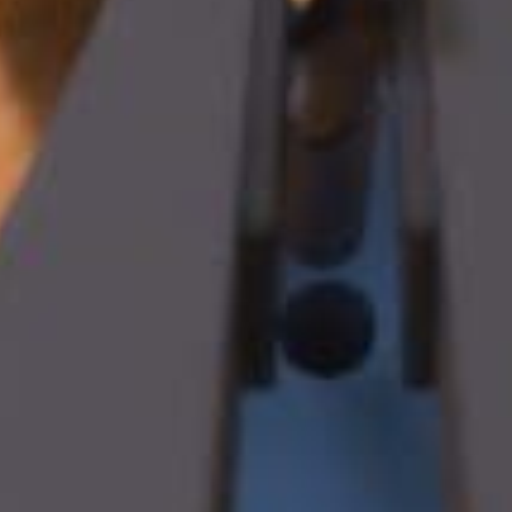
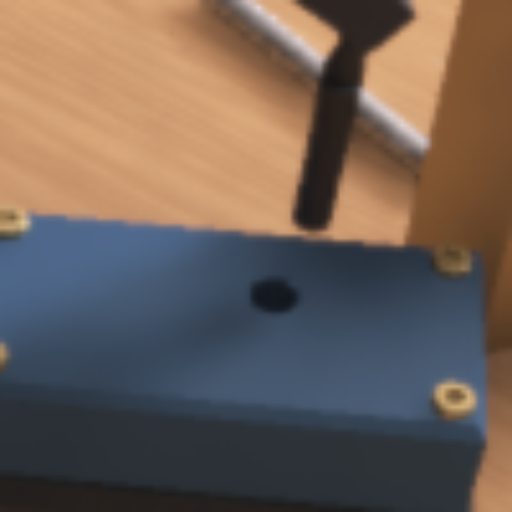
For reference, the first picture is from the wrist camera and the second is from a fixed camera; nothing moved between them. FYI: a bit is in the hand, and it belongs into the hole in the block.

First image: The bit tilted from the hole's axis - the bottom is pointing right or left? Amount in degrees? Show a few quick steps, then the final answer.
Bottom at (321, 230)
30 mm back along its center line: (330, 92)
If it were straight, that would be at (317, 100)
The difference has a component of 13.0 px right
At about 17.26 px/mm, that's 13.0 / 17.26 = 0.8 mm
Its back end leans asin(0.8 / 30) = 2° that way, so its bottom points left
Final answer: 2 deg left
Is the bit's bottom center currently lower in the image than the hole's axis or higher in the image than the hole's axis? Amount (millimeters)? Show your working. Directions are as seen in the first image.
Bottom at (321, 230), hole at (327, 329)
Gap along the axis ≈ 14.9 mm
Pushed straight in, it lands at (323, 279)
Its miss has a component of 49.3 px up in the image
Scale that way ≈ 12.74 px/mm
Offset = 49.3 / 12.74 = 3.9 mm
Final answer: 3.9 mm higher
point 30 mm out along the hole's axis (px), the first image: (324, 229)
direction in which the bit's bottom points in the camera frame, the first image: [-0.03, 0.37, 0.93]
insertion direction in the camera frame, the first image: [0.00, 0.36, 0.93]
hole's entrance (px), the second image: (274, 294)
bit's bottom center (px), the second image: (310, 221)
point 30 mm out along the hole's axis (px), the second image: (299, 149)
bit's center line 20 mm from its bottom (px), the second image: (332, 121)
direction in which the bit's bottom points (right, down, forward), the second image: [-0.01, 0.58, 0.81]
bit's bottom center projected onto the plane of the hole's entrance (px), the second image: (297, 291)
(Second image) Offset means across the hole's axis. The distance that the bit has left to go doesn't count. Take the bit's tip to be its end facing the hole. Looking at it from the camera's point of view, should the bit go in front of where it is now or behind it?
front
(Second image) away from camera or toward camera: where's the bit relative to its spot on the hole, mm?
away from camera, 1.6 mm
